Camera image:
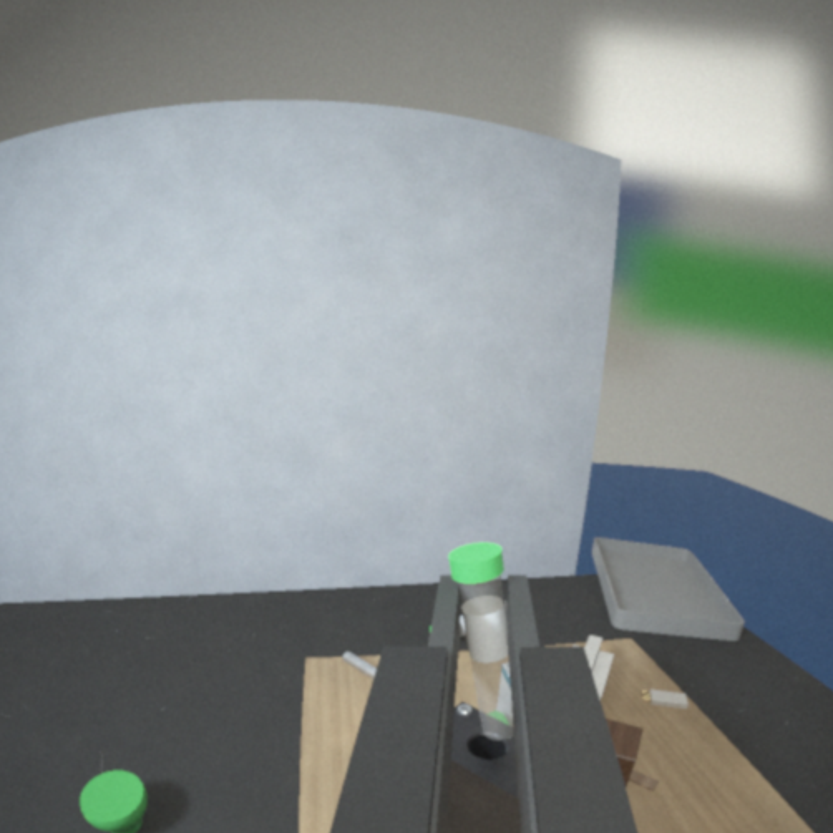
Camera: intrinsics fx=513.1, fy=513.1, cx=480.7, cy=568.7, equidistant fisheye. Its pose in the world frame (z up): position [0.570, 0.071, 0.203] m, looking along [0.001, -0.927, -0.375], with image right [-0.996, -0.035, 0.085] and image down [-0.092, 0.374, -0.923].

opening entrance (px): (487, 745)
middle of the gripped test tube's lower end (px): (501, 729)
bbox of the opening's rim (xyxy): [468, 733, 506, 758]
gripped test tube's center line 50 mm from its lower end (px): (485, 624)
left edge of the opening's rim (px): (468, 743)
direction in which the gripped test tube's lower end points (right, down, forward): [0.13, 0.92, 0.38]
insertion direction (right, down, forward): [-0.08, 0.92, 0.38]
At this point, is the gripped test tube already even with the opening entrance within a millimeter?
no
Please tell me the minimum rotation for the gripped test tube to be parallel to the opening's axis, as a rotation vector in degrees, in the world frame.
[1, -13, 0]
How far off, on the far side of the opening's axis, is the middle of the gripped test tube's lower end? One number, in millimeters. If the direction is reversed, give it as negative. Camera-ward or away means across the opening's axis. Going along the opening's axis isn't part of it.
1.5
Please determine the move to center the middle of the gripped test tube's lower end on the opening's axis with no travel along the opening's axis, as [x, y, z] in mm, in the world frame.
[5.0, 1.2, 0.0]
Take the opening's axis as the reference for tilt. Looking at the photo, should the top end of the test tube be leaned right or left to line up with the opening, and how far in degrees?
Right, 12°
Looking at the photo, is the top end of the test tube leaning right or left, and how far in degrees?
Left, 12°
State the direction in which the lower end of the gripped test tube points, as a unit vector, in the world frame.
[-0.22, -0.02, -0.98]
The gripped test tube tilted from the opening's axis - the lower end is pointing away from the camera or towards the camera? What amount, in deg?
away, 2°
